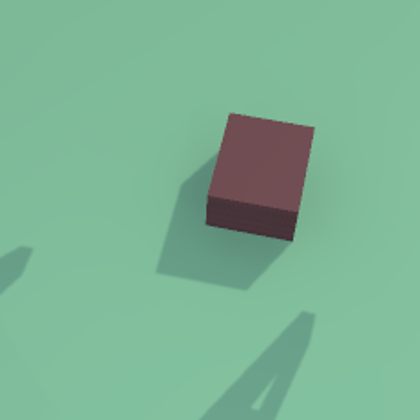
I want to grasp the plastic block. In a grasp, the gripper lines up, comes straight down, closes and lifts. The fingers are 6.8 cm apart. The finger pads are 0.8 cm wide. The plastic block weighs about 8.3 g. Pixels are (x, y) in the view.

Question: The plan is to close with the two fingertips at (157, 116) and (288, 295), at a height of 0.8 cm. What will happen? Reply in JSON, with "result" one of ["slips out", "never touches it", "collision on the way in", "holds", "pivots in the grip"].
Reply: {"result": "slips out"}
